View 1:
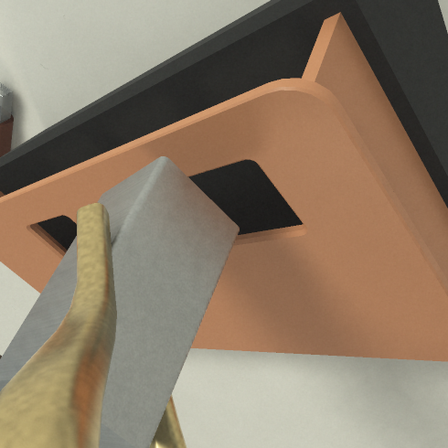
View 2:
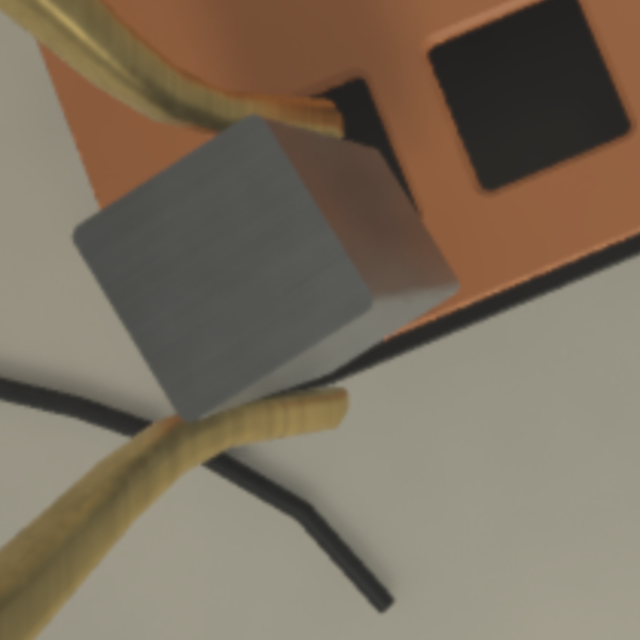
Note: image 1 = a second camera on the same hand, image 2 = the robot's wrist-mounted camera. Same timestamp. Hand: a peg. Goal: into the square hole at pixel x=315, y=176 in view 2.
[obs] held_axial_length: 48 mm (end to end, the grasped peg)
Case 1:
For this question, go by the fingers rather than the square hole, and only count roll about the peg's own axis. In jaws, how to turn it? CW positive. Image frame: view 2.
+31°

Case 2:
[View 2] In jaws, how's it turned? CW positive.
-31°

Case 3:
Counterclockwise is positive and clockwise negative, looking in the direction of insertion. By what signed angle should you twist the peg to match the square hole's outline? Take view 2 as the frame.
-9°

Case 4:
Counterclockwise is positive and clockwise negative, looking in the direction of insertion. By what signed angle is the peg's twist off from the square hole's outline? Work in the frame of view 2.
+9°

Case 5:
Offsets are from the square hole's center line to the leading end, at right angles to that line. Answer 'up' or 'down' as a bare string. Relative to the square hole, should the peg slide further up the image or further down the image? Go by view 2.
up

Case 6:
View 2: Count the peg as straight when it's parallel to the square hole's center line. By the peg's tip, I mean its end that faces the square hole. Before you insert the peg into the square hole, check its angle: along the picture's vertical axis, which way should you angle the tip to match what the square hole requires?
Down

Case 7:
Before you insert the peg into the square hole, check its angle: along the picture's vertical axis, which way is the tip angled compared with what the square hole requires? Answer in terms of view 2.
Up

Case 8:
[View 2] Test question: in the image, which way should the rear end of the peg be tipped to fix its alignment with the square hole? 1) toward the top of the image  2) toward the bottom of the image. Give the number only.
1

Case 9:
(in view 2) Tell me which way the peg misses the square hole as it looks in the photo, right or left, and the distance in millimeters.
Right, 8 millimeters
